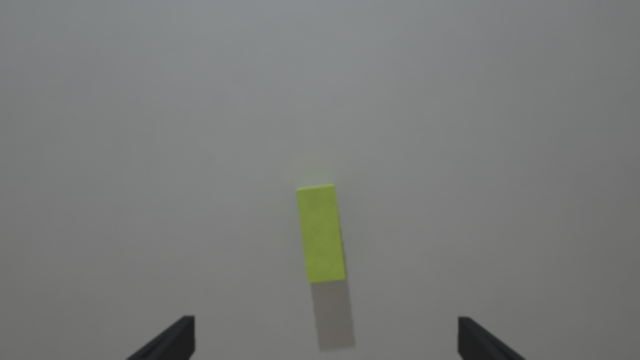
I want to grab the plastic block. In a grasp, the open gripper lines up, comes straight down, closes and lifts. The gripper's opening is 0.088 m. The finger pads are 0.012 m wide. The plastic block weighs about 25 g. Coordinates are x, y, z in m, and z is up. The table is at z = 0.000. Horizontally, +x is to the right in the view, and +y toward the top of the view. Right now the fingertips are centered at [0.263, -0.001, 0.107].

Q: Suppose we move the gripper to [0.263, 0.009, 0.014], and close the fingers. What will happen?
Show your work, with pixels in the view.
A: Open fingertips: [253, 243] and [399, 243]
Their height above the table: 0.014 m
Way in: clear.
The fingers overlap it by 0.009 m from their tips.
Width at the pads: 0.023 m
Once gripped, the pads press on it about 5° from head-on.
Weight: about 25 g
Center of mass: [320, 231], 0.007 m horizontally from the middle of where it's gripped
The pads can hold that.
Answer: It's held firmly, and lifts cleanly.
